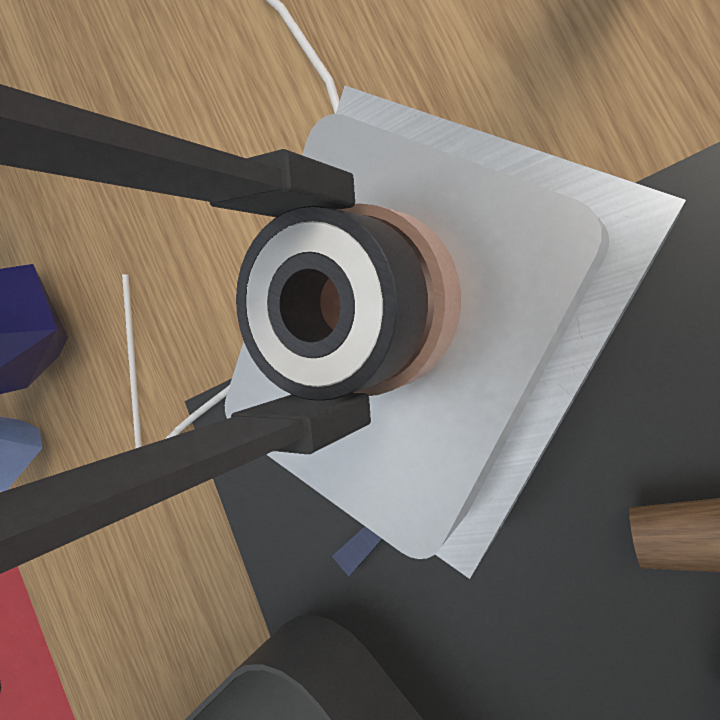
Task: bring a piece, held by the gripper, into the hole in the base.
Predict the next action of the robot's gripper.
It's lined up and straight, so slide it straight in.

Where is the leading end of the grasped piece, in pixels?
(347, 303)

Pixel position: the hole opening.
(354, 302)

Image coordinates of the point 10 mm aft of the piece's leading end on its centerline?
(325, 304)

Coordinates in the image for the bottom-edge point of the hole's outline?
(360, 386)

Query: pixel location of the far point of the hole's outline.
(285, 307)

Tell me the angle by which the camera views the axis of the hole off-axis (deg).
29.7

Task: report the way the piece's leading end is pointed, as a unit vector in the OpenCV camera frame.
[0.48, -0.13, 0.87]

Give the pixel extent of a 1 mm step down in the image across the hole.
4.0

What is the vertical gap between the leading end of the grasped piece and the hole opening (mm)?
3.2

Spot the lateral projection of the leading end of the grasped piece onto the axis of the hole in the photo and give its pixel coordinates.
(347, 303)

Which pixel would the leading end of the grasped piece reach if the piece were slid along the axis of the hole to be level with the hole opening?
(354, 302)

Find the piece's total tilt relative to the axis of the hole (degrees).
0.0
